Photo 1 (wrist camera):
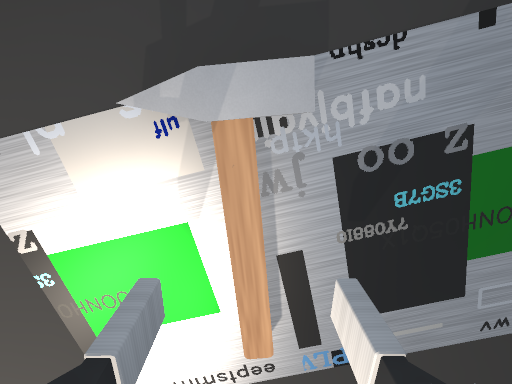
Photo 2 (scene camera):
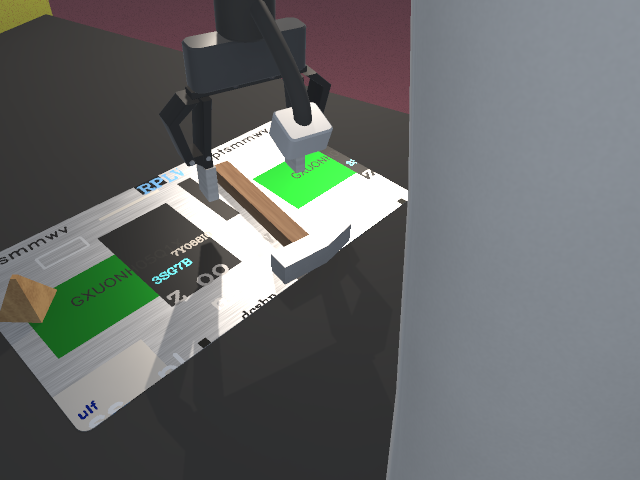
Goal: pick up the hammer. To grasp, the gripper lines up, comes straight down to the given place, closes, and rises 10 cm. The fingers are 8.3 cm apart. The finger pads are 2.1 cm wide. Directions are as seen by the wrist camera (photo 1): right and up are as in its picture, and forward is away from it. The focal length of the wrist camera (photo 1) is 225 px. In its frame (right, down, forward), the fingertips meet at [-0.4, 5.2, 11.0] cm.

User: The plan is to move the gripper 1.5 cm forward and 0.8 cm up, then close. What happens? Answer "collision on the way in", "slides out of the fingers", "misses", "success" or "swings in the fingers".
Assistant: misses

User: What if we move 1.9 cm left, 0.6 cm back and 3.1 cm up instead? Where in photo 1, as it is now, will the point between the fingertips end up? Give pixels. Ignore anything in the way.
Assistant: [207, 236]

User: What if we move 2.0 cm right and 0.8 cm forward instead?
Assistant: [287, 291]

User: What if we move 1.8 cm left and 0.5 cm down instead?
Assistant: [211, 307]
